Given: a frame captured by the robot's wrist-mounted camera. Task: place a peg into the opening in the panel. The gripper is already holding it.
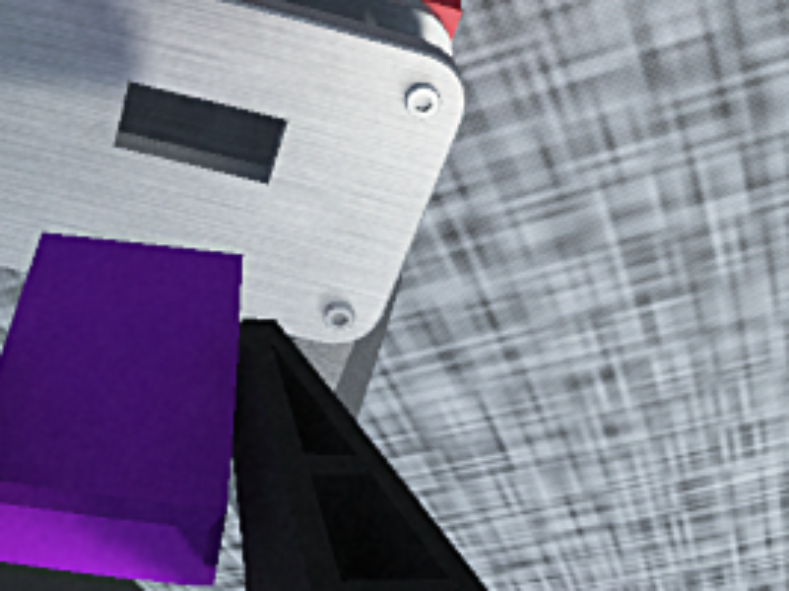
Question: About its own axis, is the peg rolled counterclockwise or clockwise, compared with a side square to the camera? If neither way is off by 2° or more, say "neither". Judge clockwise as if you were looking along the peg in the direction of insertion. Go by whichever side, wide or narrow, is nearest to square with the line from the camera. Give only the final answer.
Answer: counterclockwise

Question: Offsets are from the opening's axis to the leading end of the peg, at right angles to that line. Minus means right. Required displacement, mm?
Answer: -3.3 mm

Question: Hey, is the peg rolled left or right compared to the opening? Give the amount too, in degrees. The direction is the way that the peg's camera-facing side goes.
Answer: left, 8°

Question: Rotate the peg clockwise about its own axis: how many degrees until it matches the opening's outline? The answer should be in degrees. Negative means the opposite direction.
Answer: 8
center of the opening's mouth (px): [199, 133]
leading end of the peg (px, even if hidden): [140, 274]
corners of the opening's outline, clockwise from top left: [127, 80], [288, 120], [268, 184], [113, 146]
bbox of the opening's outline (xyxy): [113, 80, 288, 184]
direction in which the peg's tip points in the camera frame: [0.12, -0.59, 0.80]
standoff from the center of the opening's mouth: 29.2 mm
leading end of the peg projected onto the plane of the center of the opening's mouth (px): [171, 129]
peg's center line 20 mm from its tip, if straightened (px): [109, 419]
